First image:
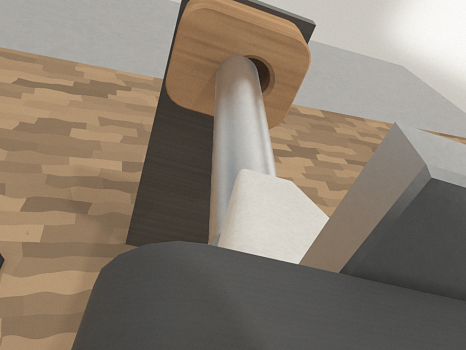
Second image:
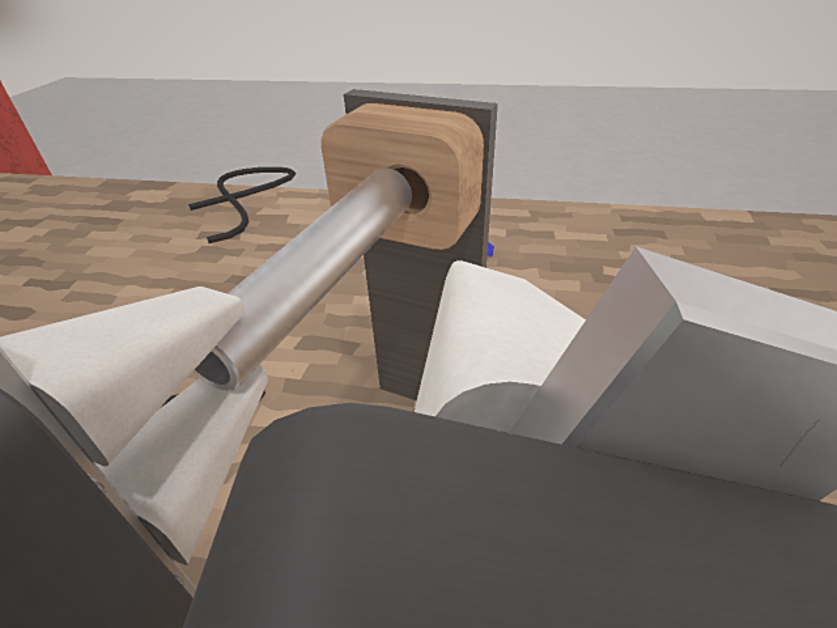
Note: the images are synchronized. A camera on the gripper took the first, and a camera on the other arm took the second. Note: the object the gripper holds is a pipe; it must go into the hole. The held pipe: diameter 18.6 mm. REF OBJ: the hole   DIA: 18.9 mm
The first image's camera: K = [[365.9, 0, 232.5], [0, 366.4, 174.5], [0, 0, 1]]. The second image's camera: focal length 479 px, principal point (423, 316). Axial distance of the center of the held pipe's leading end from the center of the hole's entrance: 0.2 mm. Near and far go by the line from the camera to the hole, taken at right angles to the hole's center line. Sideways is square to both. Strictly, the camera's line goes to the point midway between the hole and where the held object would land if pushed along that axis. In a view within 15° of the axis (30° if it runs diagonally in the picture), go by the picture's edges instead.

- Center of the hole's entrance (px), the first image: (249, 80)
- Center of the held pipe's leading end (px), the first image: (236, 76)
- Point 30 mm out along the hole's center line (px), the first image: (253, 112)
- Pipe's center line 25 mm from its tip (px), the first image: (238, 102)
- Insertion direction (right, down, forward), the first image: [-0.01, -0.61, 0.79]
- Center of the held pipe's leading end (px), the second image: (389, 191)
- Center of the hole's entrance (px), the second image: (404, 193)
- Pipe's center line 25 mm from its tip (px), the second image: (358, 221)
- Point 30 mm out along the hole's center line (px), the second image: (366, 230)
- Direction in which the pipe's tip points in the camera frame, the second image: [0.39, -0.60, 0.70]
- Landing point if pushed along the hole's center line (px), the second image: (390, 191)
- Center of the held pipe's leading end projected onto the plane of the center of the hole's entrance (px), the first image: (236, 76)

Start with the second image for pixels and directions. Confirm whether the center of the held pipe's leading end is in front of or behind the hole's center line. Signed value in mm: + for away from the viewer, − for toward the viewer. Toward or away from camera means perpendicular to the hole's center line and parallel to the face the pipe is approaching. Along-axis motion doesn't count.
4

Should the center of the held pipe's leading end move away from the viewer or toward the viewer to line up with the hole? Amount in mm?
Toward, 4 mm

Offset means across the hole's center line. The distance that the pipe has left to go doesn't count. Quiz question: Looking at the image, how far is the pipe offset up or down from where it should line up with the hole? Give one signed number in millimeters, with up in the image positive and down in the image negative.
+4 mm

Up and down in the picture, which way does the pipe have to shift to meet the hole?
Down
